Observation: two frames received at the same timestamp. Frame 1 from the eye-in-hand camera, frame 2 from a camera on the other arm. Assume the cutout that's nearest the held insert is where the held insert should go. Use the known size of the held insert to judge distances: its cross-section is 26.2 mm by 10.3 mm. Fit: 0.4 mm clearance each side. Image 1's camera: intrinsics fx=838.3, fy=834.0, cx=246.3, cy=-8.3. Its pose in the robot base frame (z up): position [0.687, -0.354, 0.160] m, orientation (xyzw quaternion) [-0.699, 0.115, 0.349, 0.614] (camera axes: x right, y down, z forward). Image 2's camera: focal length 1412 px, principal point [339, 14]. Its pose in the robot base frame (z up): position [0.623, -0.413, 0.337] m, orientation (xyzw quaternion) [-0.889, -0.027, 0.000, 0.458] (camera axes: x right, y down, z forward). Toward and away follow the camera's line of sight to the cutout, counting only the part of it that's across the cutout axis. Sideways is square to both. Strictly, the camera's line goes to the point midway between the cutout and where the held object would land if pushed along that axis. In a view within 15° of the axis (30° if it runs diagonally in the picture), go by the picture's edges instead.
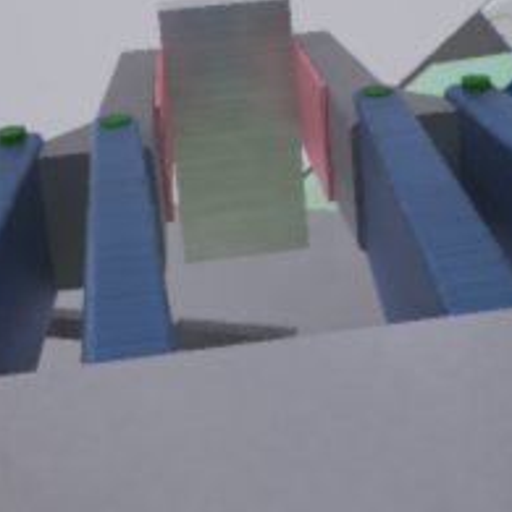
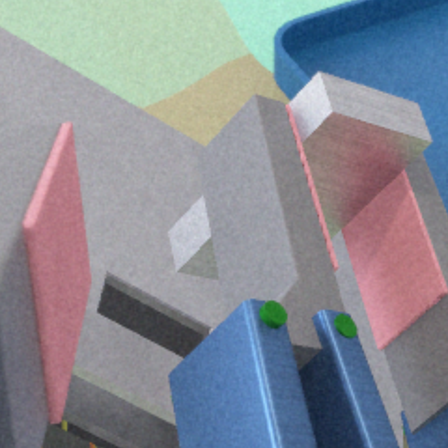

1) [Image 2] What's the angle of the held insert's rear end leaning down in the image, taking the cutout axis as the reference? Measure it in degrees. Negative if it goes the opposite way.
-1

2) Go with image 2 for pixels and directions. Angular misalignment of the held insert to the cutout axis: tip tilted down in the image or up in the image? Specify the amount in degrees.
down, 1°

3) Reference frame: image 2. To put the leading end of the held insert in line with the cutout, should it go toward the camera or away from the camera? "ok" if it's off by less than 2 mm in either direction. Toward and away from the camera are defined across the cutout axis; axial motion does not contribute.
toward

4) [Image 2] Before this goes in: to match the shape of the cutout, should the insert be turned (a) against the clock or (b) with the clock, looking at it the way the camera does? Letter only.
b

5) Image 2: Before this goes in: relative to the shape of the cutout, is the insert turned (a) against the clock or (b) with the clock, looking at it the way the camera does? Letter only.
a

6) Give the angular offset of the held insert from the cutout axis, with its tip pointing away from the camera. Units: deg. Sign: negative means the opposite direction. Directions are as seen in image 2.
-1
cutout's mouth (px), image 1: [229, 337]
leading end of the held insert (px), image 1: [245, 244]
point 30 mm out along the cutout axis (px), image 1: [216, 209]
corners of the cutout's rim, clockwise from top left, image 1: [179, 317], [296, 327], [285, 360], [161, 347]
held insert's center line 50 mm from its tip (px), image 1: [224, 18]
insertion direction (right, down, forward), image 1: [0.09, 0.98, 0.20]
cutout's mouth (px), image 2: [156, 320]
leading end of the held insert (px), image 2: [223, 262]
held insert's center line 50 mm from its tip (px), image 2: [364, 119]
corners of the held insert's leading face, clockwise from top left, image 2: [168, 231], [266, 253], [276, 292], [176, 272]
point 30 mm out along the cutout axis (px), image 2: [234, 243]
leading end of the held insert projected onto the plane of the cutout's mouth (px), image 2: [174, 309]
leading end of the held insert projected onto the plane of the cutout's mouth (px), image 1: [252, 324]
